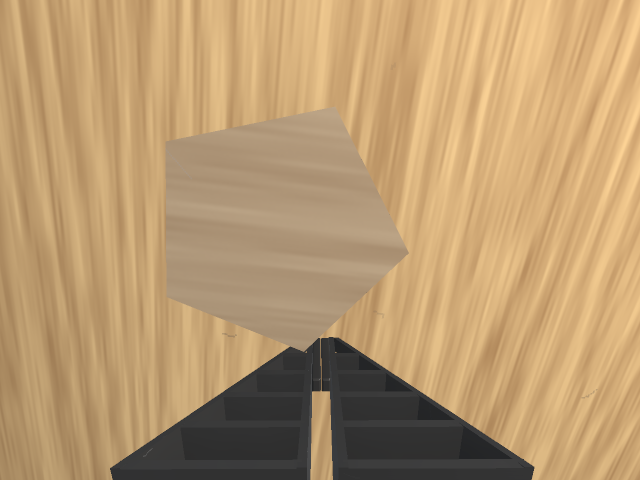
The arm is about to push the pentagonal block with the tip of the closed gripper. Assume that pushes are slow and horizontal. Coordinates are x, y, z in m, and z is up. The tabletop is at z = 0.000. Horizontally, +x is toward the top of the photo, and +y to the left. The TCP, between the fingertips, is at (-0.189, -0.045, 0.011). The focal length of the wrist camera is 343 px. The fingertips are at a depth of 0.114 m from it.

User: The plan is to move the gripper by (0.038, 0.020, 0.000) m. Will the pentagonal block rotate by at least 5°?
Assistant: Yes.

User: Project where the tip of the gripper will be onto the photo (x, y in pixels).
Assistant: (252, 232)

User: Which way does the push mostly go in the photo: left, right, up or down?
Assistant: up

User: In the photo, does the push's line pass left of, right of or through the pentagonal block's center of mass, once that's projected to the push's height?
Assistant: Left of it
